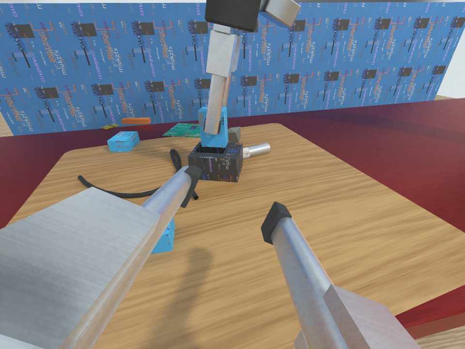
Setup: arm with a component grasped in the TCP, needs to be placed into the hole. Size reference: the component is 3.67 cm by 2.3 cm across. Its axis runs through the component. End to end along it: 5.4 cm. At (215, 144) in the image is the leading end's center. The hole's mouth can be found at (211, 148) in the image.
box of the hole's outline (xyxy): [194, 144, 227, 153]
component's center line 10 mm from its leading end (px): (214, 138)
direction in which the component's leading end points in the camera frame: [0.03, 0.85, 0.52]
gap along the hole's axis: 5.1 mm
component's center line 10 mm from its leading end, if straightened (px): (214, 138)
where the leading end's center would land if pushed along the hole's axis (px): (215, 147)

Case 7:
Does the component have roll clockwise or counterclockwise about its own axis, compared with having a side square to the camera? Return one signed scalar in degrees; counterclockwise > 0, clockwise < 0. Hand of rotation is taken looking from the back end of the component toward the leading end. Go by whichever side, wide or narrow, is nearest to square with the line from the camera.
-15

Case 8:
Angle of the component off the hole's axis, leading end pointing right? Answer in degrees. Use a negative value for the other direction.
0

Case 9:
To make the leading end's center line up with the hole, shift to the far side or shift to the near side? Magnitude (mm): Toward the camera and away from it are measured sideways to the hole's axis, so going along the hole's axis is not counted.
Unclear from this view: probably between 14.0 mm to the near side and 2.0 mm to the far side. I'd look again from closer, or from another side.

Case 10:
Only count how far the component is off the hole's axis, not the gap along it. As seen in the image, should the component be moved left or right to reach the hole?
Left
